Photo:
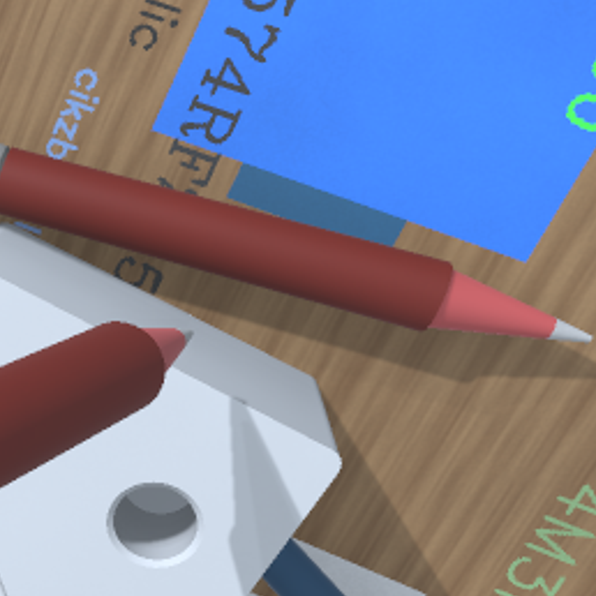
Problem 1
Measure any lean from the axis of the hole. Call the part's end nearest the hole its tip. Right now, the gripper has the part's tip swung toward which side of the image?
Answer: Right
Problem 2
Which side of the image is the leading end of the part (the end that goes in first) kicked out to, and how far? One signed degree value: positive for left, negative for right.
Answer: -21°
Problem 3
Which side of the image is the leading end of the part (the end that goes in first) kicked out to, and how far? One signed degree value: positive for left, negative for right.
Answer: -21°
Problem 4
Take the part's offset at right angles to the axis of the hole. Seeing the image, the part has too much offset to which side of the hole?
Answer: The right
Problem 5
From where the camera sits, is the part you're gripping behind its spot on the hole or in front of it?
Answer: In front
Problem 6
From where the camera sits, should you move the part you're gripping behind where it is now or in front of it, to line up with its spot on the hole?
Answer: Behind
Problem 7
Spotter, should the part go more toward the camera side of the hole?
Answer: No
